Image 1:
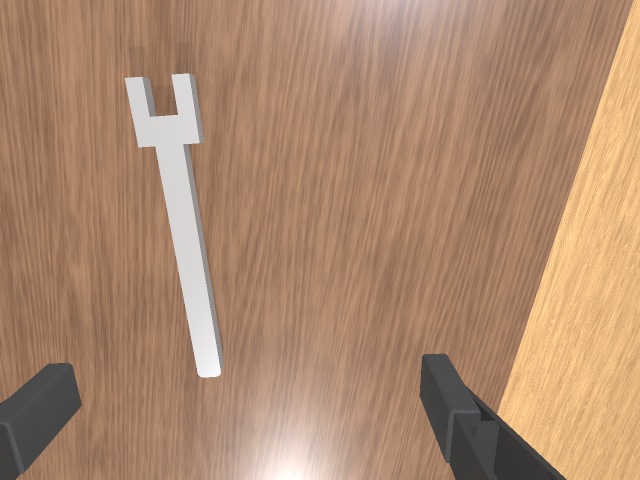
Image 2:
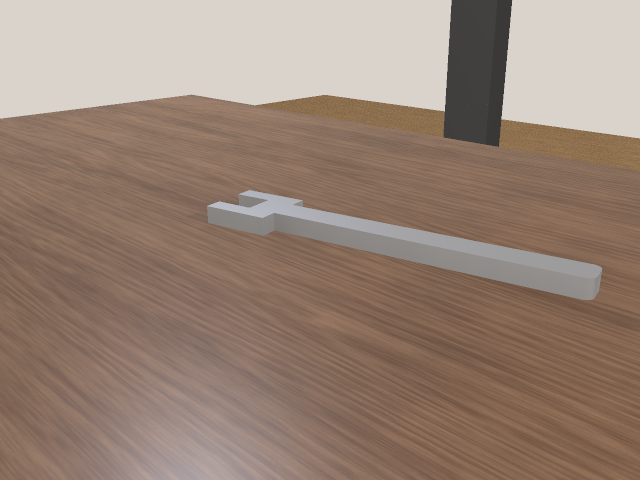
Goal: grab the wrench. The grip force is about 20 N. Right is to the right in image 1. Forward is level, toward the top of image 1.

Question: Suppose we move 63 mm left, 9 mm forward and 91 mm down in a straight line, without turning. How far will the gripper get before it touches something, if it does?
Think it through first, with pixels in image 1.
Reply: Path of the gripper's tip: [249, 380] to [159, 258]
Height above the table: 120 mm to 30 mm
Nothing is in the way.
Answer: All the way
